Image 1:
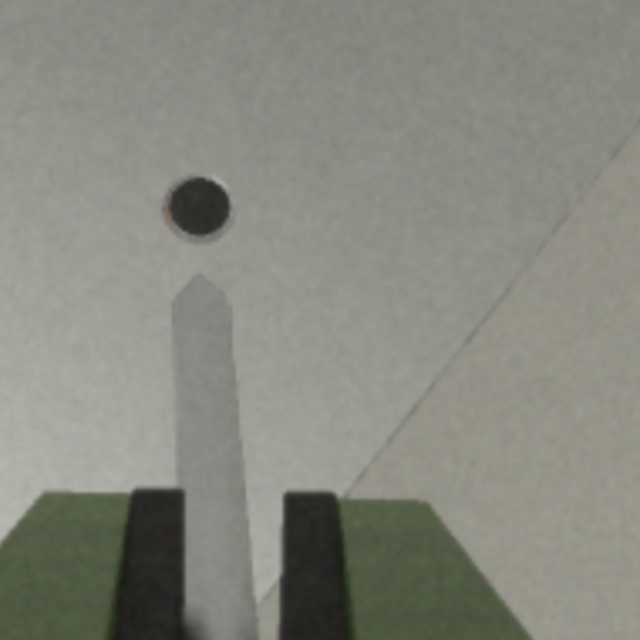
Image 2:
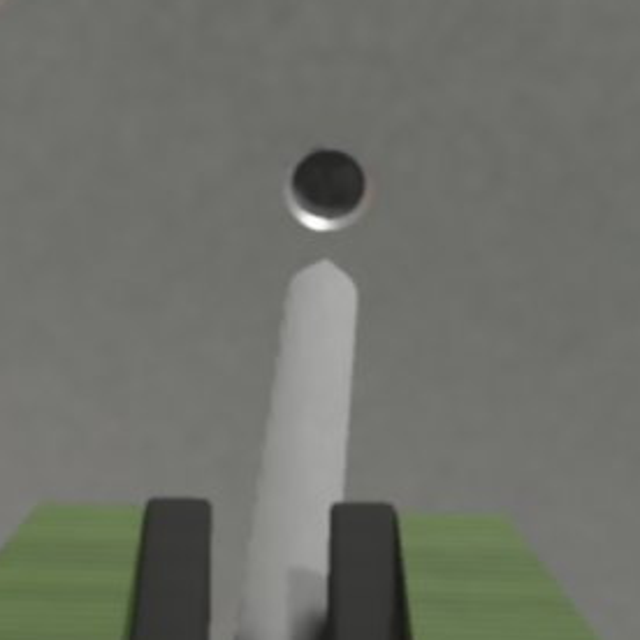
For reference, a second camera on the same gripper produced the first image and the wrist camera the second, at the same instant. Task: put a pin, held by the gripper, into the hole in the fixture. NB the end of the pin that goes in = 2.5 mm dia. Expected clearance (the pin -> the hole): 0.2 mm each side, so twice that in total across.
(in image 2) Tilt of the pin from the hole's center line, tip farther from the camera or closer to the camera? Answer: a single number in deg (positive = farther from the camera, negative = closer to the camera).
+1
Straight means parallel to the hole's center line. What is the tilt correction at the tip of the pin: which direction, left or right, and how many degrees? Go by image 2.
Left, 2°
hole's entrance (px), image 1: [199, 209]
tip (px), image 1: [198, 276]
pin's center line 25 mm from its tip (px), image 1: [214, 554]
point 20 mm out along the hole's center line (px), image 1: [196, 374]
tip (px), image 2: [325, 264]
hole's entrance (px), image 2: [328, 187]
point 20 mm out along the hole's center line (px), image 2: [323, 378]
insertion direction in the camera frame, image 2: [0.06, -0.39, 0.92]
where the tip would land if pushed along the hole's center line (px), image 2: [327, 187]
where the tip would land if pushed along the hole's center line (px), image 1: [200, 209]
